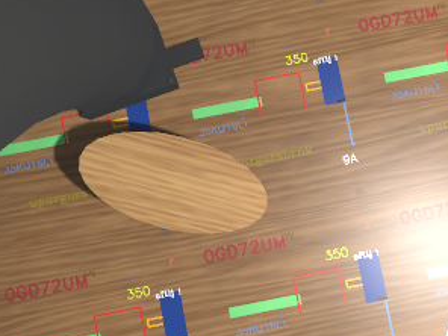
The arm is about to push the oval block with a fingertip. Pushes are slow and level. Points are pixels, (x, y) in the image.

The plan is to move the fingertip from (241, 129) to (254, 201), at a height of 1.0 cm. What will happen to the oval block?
It slides, and turns clockwise by about 20° (seen from above).
